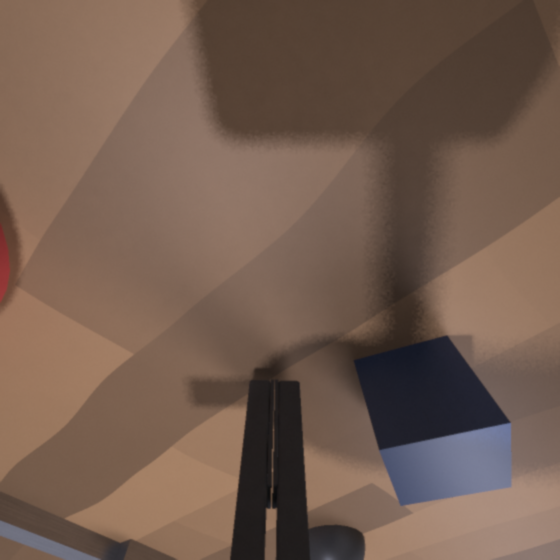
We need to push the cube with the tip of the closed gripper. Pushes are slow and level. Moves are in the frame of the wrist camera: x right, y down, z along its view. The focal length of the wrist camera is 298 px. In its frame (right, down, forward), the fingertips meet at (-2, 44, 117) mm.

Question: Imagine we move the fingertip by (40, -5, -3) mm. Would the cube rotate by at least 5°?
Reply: Yes.

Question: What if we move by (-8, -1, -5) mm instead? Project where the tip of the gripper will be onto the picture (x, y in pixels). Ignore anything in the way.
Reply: (251, 393)
